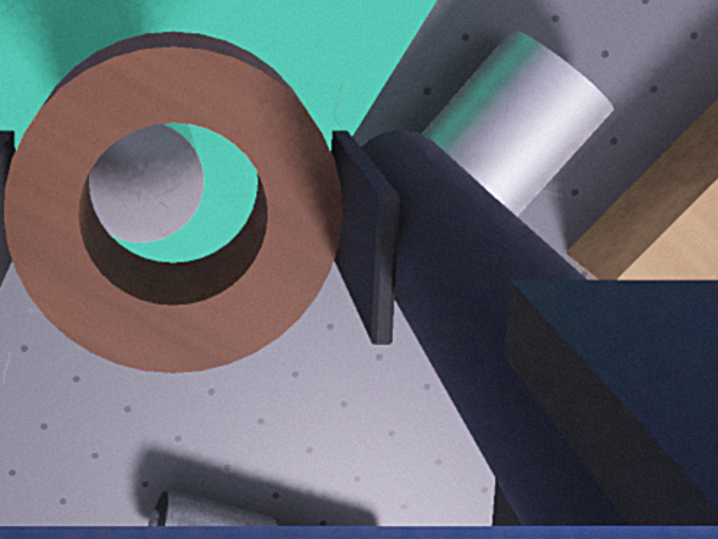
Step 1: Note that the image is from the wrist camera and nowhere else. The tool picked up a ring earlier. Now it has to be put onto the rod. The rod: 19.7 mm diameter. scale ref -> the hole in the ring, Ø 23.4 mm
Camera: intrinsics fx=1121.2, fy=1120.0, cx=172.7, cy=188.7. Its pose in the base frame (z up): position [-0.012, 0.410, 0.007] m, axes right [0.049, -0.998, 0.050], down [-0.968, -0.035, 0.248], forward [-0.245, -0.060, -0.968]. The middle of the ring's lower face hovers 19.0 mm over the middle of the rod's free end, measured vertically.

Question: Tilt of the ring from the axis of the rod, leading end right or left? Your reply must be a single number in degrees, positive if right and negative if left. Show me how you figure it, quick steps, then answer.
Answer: Leading end at [173, 181]
10 mm back along its center line: [173, 200]
If it were straight, that would be at [177, 200]
The difference has a component of 3.8 px left
At about 7.67 px/mm, that's 3.8 / 7.67 = 0.5 mm
Its back end leans asin(0.5 / 10) = 3° that way, so its leading end points right
Answer: 3
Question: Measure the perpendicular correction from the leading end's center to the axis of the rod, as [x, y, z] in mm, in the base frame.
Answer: [-4.9, 3.9, 0.0]
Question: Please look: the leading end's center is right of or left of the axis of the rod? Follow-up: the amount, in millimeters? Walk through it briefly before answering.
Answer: Leading end at [173, 181], rod at [140, 182]
Gap along the axis ≈ 19.0 mm
Pushed straight on, it lands at [167, 152]
Its miss has a component of 26.3 px right
Scale that way ≈ 6.42 px/mm
Offset = 26.3 / 6.42 = 4.1 mm
Answer: Right, 4.1 mm
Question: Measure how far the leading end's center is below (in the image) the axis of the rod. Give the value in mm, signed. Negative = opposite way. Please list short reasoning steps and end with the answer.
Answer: Leading end at [173, 181], rod at [140, 182]
Gap along the axis ≈ 19.0 mm
Pushed straight on, it lands at [167, 152]
Its miss has a component of 29.4 px up in the image
Scale that way ≈ 6.25 px/mm
Offset = 29.4 / 6.25 = 4.7 mm
Answer: -4.7
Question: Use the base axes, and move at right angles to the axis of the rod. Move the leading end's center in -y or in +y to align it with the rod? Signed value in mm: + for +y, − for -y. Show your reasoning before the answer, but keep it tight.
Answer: Move right ≈ -4.1 mm, along [0.05, -1.00, 0.00]
Move down in the image ≈ 4.7 mm, along [-1.00, -0.05, 0.00]
y: -4.1 × -1.0 + 4.7 × -0.05 = 3.9 mm
Answer: 3.9
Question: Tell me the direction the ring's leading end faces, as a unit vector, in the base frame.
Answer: [0.00, -0.05, -1.00]
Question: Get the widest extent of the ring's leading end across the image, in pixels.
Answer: 300 px
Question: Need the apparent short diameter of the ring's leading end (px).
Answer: 290 px
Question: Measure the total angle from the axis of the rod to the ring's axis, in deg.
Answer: 3°
